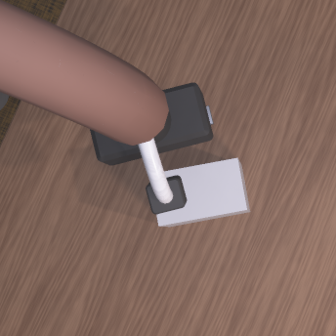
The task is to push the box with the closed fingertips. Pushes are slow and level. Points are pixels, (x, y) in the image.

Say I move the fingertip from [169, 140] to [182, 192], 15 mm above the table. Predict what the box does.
It slides, and turns counterclockwise by about 15° (seen from above).
